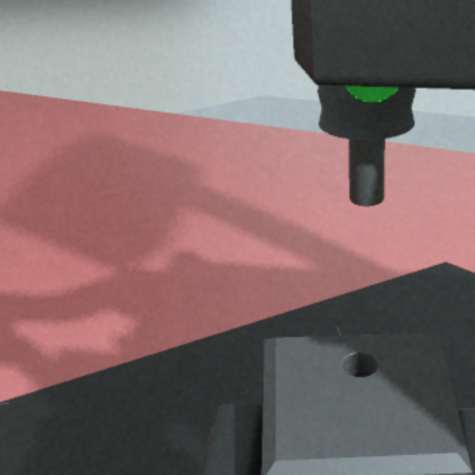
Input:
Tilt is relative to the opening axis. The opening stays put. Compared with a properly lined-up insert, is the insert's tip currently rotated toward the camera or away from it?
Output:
The tip is rotated 6° toward the camera.
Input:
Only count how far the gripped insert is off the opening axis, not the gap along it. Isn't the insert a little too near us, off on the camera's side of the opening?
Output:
No
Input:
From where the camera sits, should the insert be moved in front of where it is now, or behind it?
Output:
in front
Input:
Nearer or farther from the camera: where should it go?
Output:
nearer
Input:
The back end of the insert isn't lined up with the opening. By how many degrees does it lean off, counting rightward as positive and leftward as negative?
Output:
-2°
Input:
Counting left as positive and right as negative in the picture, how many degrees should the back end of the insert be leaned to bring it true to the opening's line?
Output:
-2°
